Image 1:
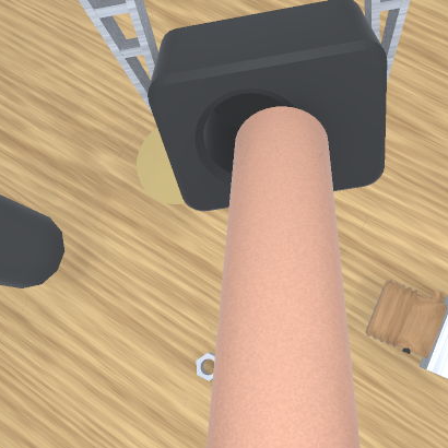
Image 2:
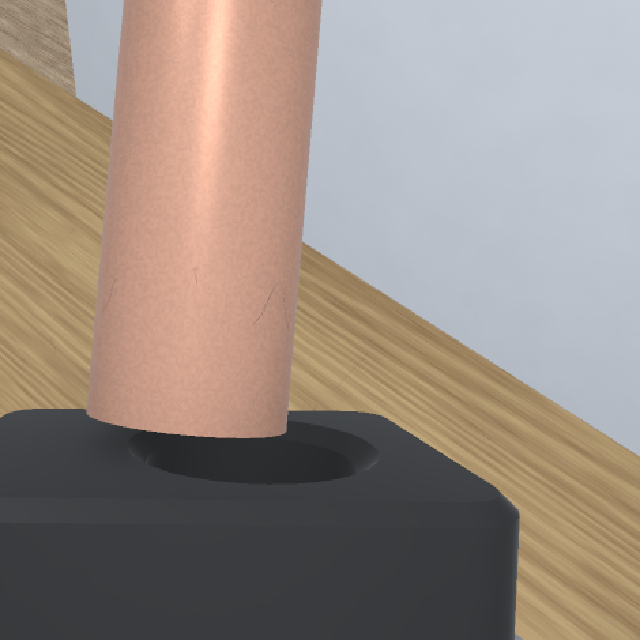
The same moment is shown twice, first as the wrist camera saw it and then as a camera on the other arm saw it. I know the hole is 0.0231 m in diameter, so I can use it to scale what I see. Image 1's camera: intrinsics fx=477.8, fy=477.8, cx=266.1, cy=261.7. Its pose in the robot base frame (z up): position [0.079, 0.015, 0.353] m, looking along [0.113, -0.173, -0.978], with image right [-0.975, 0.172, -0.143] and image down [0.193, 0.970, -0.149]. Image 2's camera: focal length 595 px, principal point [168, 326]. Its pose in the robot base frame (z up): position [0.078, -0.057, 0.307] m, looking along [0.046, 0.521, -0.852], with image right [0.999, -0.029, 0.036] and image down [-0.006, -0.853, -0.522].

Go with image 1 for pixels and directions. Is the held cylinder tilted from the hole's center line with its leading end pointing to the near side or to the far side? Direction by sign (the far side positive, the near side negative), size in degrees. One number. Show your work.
If it were straight, the held cylinder would be seen about 32° from end-on
It's seen about 37° from end-on
Its back end leans 37 - 32 = 5° to the far side, so its leading end points to the near side
=> -5
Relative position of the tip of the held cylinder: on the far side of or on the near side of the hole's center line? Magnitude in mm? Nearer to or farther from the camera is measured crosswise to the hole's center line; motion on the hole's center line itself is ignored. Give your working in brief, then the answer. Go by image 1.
Image 1: leading end at [281, 147], hole at [251, 142]
Image 2: leading end at [185, 419], hole at [249, 444]
Let g be the gap along the axis, d the offset away from image 1's camera, and s the offset to the right in image 1
s ≈ 7.2 mm
In image 1 it looks 1.6 mm out along the axis: 0.52 g + 0.86 d - 0.05 s = 1.6
In image 2 it looks 2.4 mm out along the axis: 0.97 g + 0.25 d - 0.01 s = 2.4
Solving: g = 2.3 mm, d = 0.9 mm
=> Far side, 0.9 mm
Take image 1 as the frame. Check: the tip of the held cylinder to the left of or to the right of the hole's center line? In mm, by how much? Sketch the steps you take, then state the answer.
Leading end at [281, 147], hole at [251, 142]
Gap along the axis ≈ 2.4 mm
Pushed straight in, it lands at [280, 142]
Its miss has a component of 29.5 px right
Scale that way ≈ 4.11 px/mm
Offset = 29.5 / 4.11 = 7.2 mm
=> Right, 7.2 mm
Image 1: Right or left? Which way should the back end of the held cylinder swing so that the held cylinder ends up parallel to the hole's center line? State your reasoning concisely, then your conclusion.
Leading end at [281, 147]
50 mm back along its center line: [282, 326]
If it were straight, that would be at [303, 309]
The difference has a component of 22.0 px left
At about 5.87 px/mm, that's 22.0 / 5.87 = 3.7 mm
Its back end leans asin(3.7 / 50) = 4° that way, so its leading end points right
=> Right
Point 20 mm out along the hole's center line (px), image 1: [253, 191]
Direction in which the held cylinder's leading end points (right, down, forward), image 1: [0.02, -0.78, 0.63]
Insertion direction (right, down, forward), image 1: [-0.05, -0.71, 0.70]
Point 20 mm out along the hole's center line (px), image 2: [252, 262]
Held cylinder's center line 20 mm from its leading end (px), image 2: [201, 243]
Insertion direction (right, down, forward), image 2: [0.00, 1.00, 0.07]
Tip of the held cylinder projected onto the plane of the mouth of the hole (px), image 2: [185, 440]
